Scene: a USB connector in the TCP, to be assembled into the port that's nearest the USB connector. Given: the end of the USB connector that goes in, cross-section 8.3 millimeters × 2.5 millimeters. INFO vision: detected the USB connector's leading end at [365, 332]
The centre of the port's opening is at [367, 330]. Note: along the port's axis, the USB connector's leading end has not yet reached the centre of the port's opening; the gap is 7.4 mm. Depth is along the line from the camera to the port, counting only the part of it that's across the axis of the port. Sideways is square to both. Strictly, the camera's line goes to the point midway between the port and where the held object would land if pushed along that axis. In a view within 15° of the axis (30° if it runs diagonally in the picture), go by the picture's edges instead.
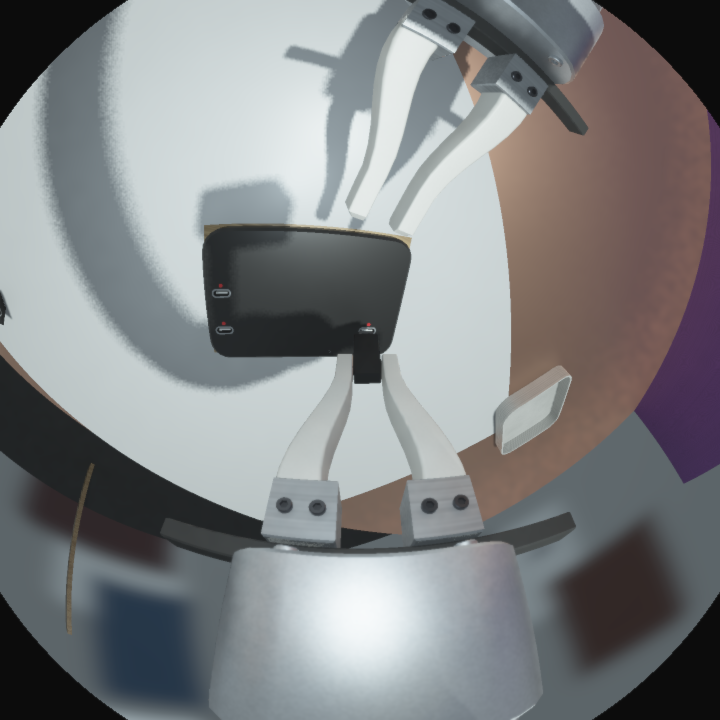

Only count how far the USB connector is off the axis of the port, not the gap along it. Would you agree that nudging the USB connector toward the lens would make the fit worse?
Yes
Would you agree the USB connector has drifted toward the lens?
Yes
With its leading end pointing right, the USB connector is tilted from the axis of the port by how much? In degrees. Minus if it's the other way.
11
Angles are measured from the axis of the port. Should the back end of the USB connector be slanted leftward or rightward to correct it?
It should be slanted rightward.
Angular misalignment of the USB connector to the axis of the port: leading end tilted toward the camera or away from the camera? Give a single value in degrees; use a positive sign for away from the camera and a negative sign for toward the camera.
8
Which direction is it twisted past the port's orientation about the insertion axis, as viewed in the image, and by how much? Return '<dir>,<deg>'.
counterclockwise,10
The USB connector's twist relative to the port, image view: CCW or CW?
CCW
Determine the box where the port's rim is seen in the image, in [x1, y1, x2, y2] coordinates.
[360, 328, 374, 333]
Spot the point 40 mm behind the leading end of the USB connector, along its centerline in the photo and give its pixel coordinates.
[367, 373]
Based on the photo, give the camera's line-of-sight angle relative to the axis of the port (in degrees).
33°
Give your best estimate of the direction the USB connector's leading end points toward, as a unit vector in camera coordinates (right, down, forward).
[0.00, -0.54, 0.84]
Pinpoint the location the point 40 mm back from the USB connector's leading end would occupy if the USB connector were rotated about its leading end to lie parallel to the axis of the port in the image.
[387, 375]
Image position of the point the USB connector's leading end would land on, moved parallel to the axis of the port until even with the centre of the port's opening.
[362, 326]
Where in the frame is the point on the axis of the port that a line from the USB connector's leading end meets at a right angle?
[370, 336]
